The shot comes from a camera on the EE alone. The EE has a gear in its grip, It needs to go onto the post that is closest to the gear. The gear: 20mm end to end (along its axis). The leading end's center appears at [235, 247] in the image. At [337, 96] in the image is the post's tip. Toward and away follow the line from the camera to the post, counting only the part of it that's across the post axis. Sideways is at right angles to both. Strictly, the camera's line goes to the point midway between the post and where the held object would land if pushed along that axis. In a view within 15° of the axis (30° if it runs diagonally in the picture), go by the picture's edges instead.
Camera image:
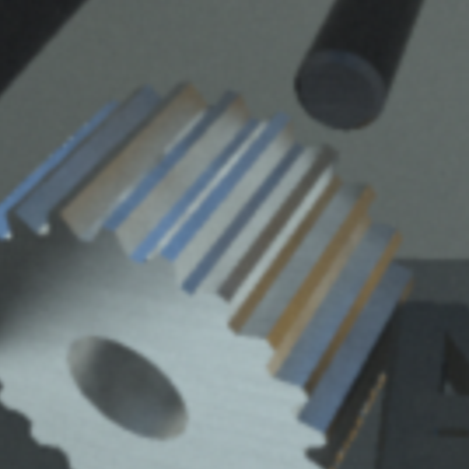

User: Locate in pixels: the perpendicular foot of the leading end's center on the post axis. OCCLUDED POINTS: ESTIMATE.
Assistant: [272, 240]

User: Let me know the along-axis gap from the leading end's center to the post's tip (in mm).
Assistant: 25.0 mm

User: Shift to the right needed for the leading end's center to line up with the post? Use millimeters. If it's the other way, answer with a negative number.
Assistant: 2.8

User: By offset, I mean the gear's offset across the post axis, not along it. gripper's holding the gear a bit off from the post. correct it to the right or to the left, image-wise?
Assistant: to the right

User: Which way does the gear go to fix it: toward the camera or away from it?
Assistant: Toward the camera, 2.8 mm.

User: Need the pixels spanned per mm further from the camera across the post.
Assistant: 7.6

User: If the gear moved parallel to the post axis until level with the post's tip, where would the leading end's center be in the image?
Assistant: [305, 104]

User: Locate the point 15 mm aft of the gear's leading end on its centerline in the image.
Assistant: [153, 353]

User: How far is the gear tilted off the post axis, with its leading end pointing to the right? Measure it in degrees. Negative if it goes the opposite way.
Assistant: 9

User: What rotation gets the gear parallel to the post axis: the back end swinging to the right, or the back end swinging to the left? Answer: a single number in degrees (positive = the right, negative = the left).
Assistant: 9

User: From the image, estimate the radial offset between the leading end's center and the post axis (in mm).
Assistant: 4.0 mm
